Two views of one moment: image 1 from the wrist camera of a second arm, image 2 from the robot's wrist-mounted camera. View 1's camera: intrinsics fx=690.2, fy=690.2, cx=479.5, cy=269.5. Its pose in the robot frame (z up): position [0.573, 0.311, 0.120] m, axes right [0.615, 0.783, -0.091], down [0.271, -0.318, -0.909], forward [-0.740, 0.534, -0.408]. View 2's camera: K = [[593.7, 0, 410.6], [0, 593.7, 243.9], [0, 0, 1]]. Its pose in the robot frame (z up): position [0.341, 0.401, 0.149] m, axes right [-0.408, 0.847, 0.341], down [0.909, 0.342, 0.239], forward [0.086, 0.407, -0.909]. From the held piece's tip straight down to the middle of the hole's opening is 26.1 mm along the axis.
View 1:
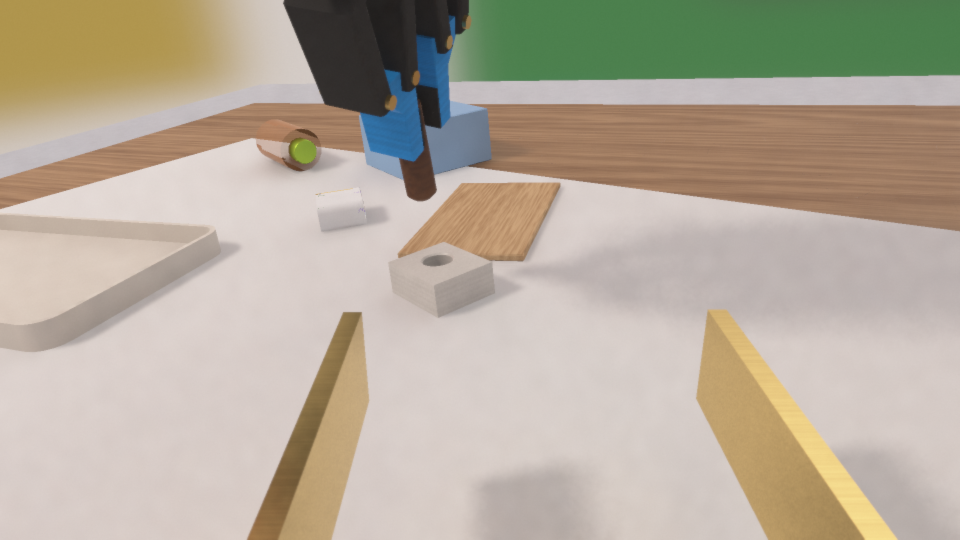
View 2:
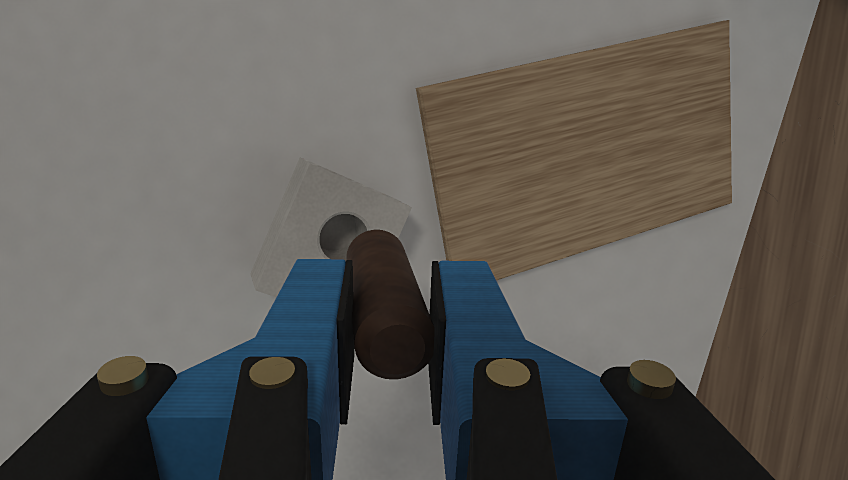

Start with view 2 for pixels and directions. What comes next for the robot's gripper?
Swing the held piece's tail end 12° right and 4° up in the image, pivoting on its tip. Move the held piece 3 mm down in the image. Then guide it straight in.
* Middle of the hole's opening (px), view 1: (437, 259)
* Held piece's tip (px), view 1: (422, 196)
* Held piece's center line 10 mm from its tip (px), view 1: (418, 173)
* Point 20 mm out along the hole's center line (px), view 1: (431, 211)
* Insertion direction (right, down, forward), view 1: [0.09, 0.91, 0.41]
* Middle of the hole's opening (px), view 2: (344, 239)
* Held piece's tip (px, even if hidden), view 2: (375, 254)
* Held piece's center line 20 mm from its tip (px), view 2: (384, 293)
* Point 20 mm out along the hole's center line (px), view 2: (367, 261)
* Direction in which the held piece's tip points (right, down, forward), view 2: [-0.13, -0.31, 0.94]
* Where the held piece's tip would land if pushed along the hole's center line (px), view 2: (344, 226)
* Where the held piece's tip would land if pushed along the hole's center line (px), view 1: (430, 258)
